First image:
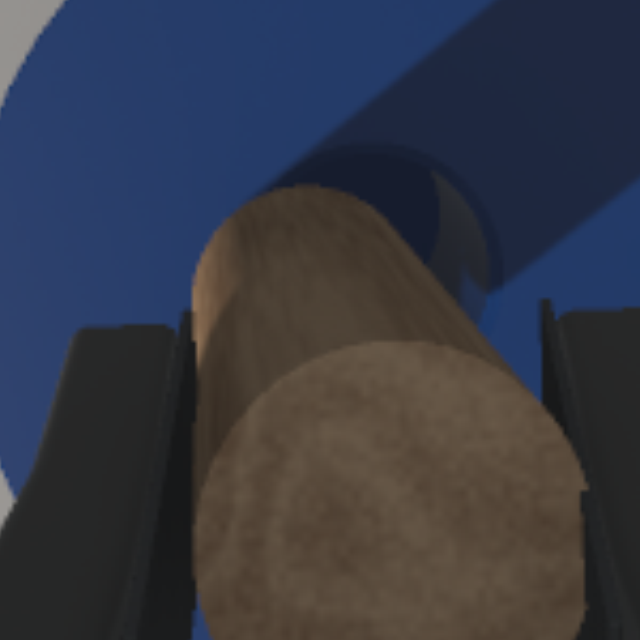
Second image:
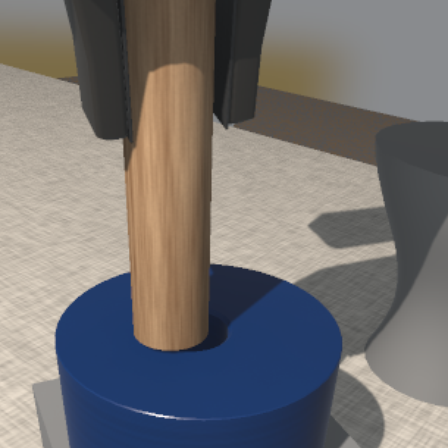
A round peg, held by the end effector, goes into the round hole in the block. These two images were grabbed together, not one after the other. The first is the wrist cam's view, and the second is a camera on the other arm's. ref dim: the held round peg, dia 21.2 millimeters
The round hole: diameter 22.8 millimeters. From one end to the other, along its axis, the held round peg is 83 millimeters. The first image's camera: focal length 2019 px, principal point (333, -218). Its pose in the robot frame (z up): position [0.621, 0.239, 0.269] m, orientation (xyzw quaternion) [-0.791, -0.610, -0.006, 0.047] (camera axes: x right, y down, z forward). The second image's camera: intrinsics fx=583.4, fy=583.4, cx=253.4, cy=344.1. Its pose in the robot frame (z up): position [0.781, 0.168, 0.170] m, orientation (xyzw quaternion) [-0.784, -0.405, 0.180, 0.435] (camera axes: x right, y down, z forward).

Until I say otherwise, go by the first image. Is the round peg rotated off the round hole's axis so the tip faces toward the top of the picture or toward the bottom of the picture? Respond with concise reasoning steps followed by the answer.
Tip at (305, 301)
50 mm back along its center line: (347, 414)
If it were straight, that would be at (344, 438)
The difference has a component of 23.6 px toward the top of the picture
At about 14.87 px/mm, that's 23.6 / 14.87 = 1.6 mm
Its tail end leans asin(1.6 / 50) = 2° that way, so its tip points toward the bottom of the picture
Answer: Down
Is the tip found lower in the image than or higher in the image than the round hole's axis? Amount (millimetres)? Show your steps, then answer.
Tip at (305, 301), round hole at (371, 277)
Gap along the axis ≈ 1.2 mm
Pushed straight in, it lands at (304, 298)
Its miss has a component of 20.9 px toward the bottom of the picture
Scale that way ≈ 10.81 px/mm
Offset = 20.9 / 10.81 = 1.9 mm
Answer: 1.9 mm lower
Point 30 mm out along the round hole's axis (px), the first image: (403, 343)
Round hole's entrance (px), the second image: (190, 327)
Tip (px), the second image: (171, 330)
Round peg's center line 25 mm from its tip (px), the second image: (169, 249)
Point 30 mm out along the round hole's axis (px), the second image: (191, 232)
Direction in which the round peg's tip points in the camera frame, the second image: [-0.06, 0.84, 0.53]
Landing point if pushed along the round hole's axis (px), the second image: (171, 334)
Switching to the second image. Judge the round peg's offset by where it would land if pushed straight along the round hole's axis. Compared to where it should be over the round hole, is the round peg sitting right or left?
left
